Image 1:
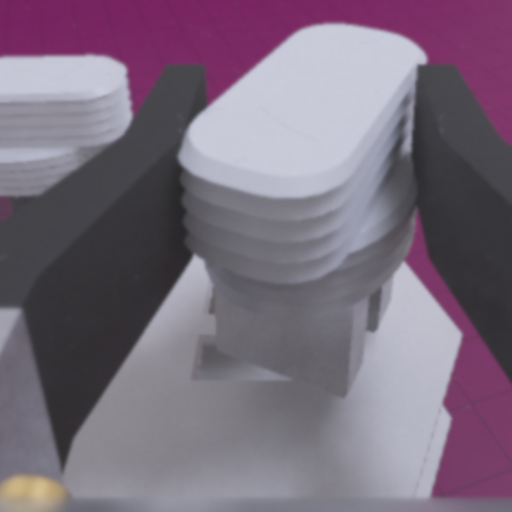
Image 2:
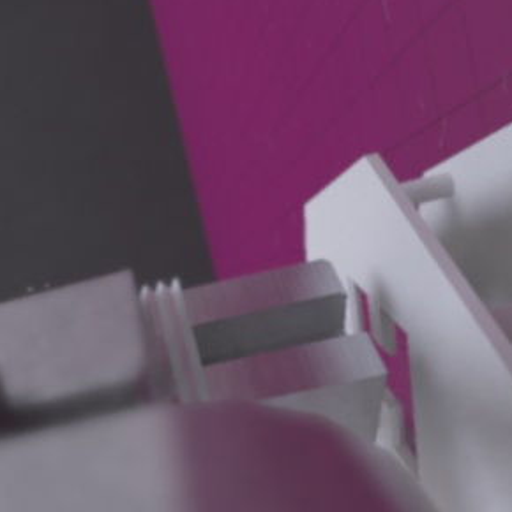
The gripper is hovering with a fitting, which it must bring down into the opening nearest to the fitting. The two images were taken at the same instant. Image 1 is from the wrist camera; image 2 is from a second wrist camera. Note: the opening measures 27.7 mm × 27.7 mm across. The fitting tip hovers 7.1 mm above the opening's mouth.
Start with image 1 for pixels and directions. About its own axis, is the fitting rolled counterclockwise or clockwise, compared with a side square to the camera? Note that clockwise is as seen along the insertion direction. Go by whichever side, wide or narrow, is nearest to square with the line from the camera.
clockwise
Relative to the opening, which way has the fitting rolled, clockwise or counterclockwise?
clockwise
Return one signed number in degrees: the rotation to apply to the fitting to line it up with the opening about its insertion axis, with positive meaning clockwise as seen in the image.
-23.0
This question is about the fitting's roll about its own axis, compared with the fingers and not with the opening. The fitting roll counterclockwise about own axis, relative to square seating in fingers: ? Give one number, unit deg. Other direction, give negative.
-23.0
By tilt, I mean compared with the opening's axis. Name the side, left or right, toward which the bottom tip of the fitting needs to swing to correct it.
right
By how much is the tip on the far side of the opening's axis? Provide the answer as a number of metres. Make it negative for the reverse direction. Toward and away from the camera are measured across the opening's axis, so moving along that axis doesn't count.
-0.0087
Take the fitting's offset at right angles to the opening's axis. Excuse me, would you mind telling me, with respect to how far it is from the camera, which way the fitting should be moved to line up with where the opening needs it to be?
Farther from the camera
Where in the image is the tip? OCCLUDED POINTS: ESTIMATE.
(307, 328)
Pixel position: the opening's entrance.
(270, 324)
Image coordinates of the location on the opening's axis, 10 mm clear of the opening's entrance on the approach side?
(268, 288)
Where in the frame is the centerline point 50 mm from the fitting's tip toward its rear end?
(316, 107)
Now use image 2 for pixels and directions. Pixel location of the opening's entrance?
(380, 373)
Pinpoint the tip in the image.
(351, 364)
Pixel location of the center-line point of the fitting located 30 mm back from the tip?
(177, 401)
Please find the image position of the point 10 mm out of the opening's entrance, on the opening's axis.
(326, 386)
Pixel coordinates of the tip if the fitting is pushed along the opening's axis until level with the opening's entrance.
(394, 353)
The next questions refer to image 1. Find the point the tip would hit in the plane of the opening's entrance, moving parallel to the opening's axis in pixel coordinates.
(307, 354)
